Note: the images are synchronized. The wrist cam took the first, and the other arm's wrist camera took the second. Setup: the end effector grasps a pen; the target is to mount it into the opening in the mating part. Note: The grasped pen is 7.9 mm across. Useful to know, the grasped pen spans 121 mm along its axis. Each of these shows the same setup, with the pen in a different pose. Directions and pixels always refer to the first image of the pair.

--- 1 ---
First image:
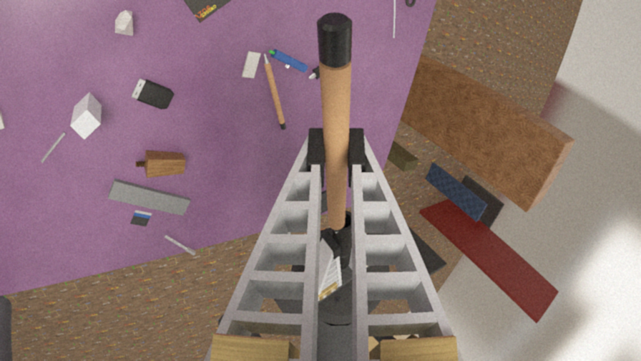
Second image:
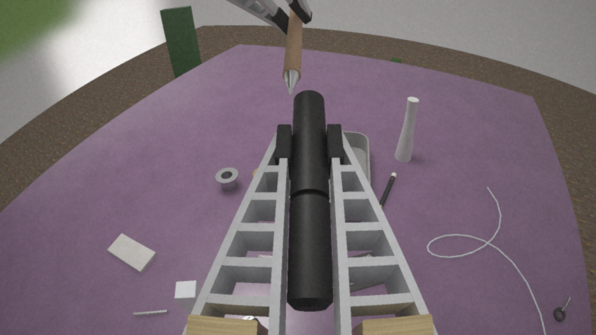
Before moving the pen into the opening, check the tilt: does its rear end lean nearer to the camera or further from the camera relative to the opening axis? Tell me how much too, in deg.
Further, 1°
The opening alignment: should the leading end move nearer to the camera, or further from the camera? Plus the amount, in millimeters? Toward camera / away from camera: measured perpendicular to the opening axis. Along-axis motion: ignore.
Further, 7 mm
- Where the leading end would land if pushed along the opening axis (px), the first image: [336, 232]

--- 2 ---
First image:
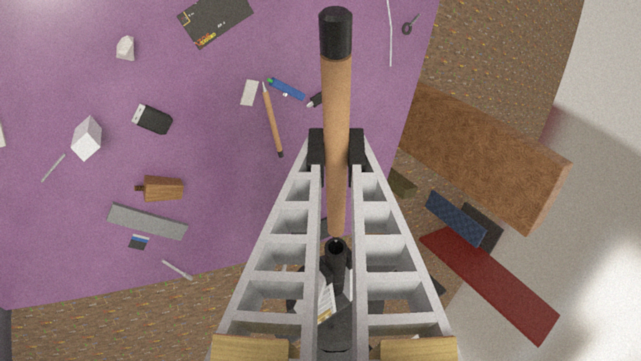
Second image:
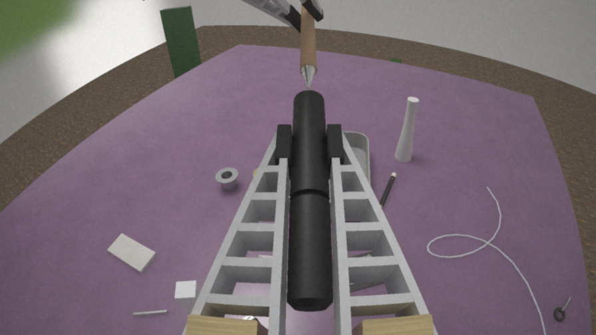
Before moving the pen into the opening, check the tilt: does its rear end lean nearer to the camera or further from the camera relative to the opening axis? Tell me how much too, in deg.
0°
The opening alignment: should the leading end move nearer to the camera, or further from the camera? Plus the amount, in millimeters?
0 mm
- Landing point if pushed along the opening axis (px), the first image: [335, 247]

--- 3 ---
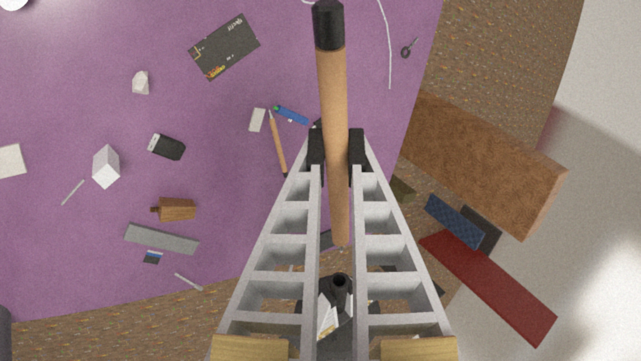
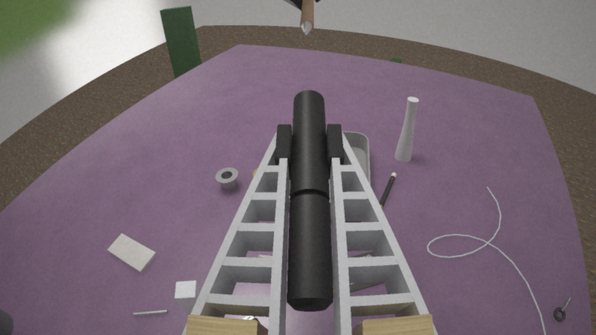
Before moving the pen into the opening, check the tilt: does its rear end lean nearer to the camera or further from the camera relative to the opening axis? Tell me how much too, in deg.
Further, 5°
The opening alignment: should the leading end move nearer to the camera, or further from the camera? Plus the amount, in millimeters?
Further, 2 mm
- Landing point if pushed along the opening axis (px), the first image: [339, 283]

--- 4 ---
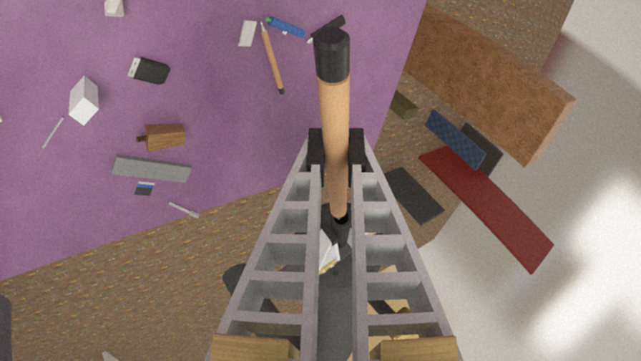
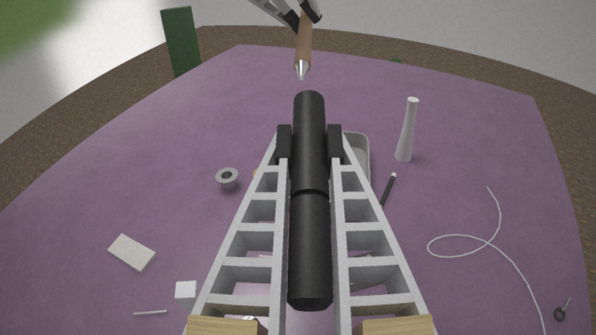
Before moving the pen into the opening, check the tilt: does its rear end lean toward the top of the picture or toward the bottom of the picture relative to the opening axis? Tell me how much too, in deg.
Up, 5°
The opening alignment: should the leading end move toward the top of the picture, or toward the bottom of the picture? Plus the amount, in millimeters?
Up, 3 mm
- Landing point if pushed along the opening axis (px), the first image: [338, 222]
